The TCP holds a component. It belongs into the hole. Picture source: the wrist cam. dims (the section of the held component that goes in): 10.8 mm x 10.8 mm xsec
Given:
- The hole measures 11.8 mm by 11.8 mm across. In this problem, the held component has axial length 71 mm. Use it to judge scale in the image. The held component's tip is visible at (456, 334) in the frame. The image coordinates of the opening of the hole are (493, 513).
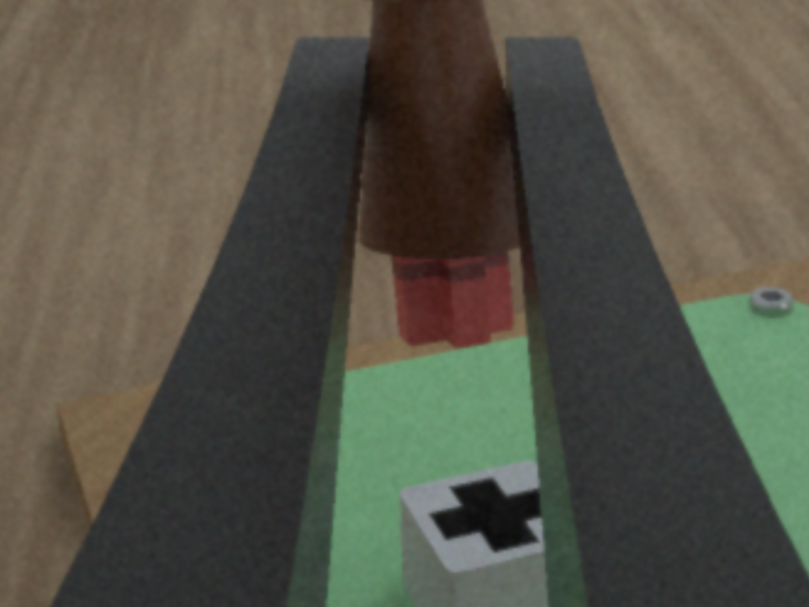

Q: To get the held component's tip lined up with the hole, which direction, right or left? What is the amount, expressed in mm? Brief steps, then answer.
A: Tip at (456, 334), hole at (493, 513)
Gap along the axis ≈ 21.5 mm
Pushed straight in, it lands at (459, 523)
Its miss has a component of 34.0 px left
Scale that way ≈ 9.82 px/mm
Offset = 34.0 / 9.82 = 3.5 mm
So: 3.5 mm right

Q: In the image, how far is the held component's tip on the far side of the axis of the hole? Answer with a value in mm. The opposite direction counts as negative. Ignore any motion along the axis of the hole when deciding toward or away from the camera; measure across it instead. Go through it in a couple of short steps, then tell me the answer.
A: Tip at (456, 334), hole at (493, 513)
Gap along the axis ≈ 21.5 mm
Pushed straight in, it lands at (459, 523)
Its miss has a component of 9.7 px to the near side
Scale that way ≈ 5.77 px/mm
Offset = 9.7 / 5.77 = 1.7 mm
So: -1.7

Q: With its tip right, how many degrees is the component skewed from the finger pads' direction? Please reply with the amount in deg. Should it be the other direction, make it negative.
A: +5

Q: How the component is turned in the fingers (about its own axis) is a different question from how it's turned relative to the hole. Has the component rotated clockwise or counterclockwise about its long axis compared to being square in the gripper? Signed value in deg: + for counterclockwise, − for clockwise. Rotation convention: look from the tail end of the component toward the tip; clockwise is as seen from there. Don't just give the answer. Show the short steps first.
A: Across its tip, its midline runs from (406, 343) to (506, 326)
Square in the fingers, that would run from (404, 339) to (509, 329)
So it's rolled about 17° counterclockwise
So: +17

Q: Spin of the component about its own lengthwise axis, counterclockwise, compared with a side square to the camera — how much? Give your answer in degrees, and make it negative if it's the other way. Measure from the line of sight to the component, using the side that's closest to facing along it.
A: +16

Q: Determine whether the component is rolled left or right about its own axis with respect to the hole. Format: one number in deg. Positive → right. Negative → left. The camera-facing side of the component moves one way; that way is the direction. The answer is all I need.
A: -3

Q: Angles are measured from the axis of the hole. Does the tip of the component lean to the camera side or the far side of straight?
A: It leans to the camera side, by 13°.

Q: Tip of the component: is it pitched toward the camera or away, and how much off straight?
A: Toward, 13°

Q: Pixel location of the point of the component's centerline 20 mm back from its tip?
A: (438, 131)

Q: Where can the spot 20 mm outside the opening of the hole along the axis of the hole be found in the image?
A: (492, 339)
